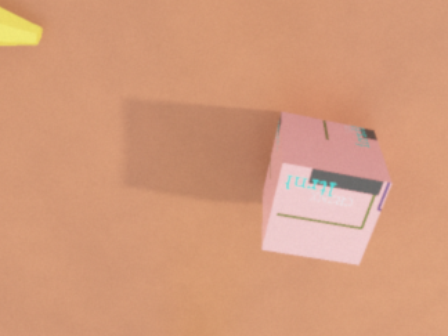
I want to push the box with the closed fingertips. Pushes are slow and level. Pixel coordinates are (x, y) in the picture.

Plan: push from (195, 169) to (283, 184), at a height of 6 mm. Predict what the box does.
It slides, and turns counterclockwise by about 20° (seen from above).
